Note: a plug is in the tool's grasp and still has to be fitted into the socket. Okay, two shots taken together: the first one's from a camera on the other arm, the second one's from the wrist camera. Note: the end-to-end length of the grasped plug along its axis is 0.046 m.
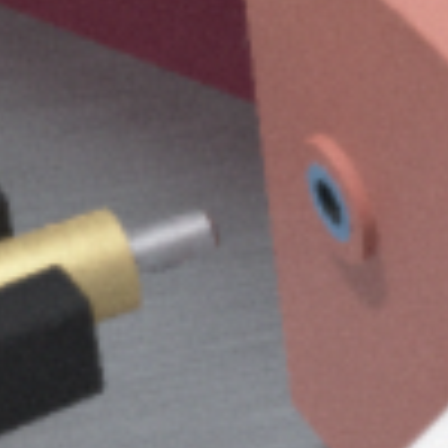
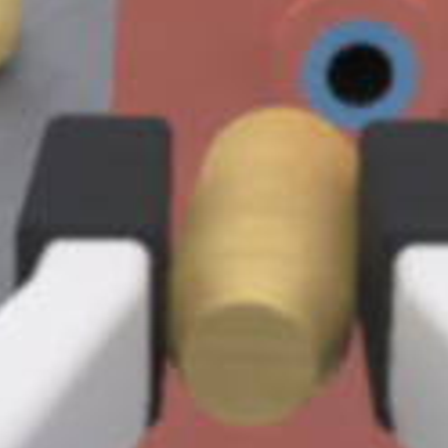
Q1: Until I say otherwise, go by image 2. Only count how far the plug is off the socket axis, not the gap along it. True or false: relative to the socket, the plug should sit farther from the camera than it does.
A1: False
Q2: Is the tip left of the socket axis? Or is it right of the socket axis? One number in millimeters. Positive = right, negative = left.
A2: -6.6
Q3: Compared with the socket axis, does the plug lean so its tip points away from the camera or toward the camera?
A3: away
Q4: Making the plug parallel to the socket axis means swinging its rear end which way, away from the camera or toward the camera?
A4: away
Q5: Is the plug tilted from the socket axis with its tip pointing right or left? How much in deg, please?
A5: 4° right
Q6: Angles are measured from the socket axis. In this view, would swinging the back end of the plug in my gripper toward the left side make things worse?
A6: Yes
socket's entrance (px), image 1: (329, 202)
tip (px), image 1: (212, 229)
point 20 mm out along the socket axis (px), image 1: (172, 271)
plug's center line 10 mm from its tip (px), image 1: (129, 256)
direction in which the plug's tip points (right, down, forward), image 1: [0.82, -0.28, 0.49]
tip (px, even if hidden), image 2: (289, 145)
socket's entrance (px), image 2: (359, 75)
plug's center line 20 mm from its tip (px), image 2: (274, 224)
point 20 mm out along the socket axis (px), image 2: (376, 152)
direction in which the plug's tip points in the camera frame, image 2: [0.08, -0.32, 0.94]
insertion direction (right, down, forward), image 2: [0.00, -0.36, 0.93]
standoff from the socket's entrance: 12.1 mm
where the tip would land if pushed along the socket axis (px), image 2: (284, 99)
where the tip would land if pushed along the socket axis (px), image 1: (304, 189)
